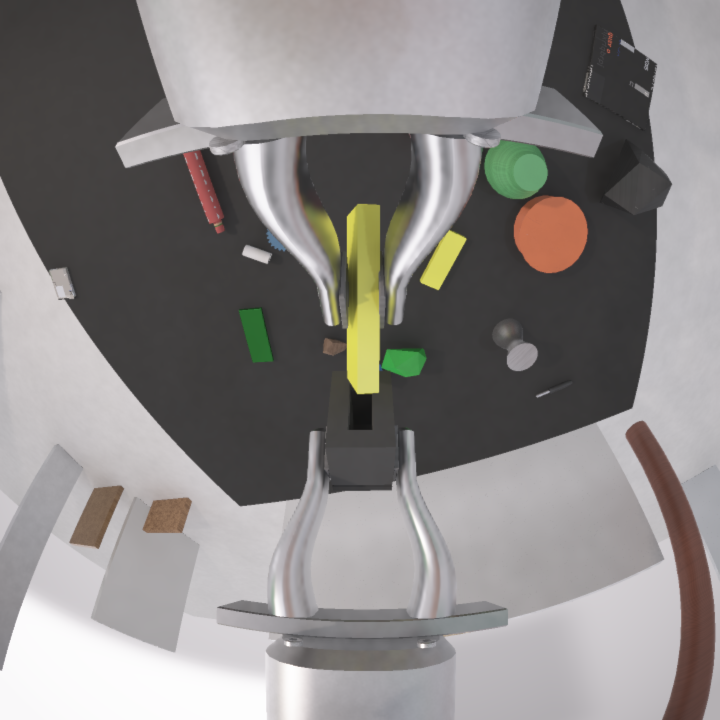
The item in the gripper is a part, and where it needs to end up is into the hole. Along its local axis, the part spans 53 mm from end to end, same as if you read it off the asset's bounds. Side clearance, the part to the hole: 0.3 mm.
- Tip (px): (361, 385)
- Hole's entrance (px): (360, 405)
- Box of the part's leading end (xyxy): [347, 377, 378, 394]
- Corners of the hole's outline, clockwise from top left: (350, 384), (371, 384), (372, 428), (348, 429)
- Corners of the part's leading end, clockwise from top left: (347, 378), (365, 377), (378, 393), (357, 394)
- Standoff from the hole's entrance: 5 mm
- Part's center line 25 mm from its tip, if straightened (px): (359, 318)
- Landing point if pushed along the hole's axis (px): (362, 395)

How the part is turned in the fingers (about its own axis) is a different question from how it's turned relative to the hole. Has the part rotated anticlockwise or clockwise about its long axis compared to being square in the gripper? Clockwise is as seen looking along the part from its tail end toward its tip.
Anticlockwise

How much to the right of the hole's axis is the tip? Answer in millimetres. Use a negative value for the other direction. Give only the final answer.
+1

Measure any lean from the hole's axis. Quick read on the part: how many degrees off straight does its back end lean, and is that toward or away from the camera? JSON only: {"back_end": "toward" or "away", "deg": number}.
{"back_end": "away", "deg": 29}

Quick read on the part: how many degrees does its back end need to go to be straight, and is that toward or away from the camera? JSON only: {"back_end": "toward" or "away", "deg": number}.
{"back_end": "toward", "deg": 29}

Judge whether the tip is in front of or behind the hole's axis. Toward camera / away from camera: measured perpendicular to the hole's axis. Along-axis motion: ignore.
Behind

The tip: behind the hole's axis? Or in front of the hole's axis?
Behind

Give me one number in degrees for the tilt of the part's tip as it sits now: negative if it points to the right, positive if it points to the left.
+2°

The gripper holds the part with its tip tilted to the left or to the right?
The tip is tilted to the left.

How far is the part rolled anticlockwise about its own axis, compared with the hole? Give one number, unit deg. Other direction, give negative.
+12
